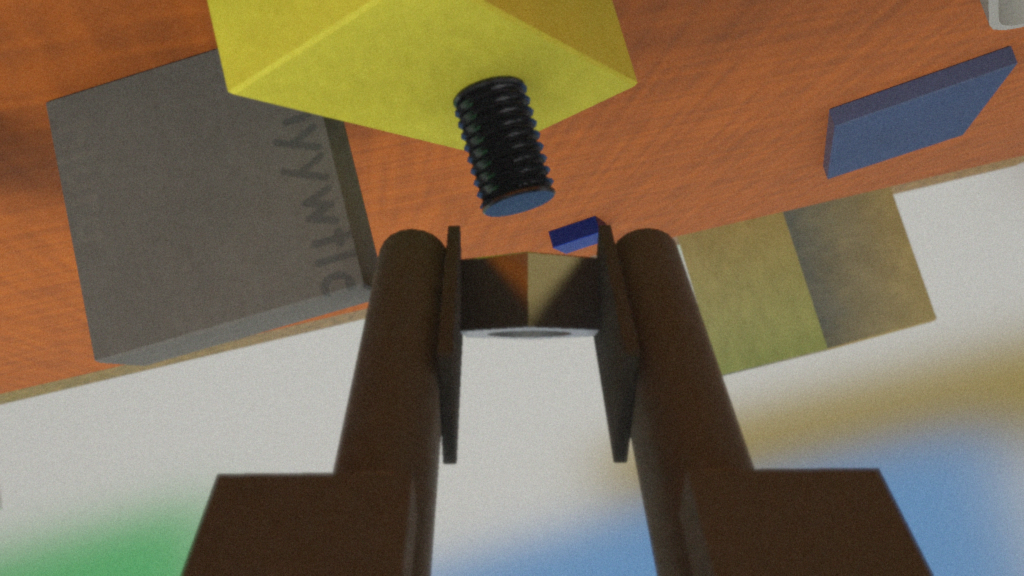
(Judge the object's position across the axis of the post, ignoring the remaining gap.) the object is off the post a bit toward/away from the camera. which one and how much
toward, 3.7 mm
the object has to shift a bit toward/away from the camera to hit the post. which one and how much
away, 3.7 mm
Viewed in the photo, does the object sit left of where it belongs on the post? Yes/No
Yes
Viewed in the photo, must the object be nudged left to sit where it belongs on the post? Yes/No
No
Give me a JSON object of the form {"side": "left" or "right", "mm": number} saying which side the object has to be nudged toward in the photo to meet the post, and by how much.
{"side": "right", "mm": 1.4}
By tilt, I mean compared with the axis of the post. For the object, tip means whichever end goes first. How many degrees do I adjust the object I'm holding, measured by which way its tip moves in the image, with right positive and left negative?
-15°
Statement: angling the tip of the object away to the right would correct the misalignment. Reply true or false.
false
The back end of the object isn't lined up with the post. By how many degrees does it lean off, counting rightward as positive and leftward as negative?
-15°
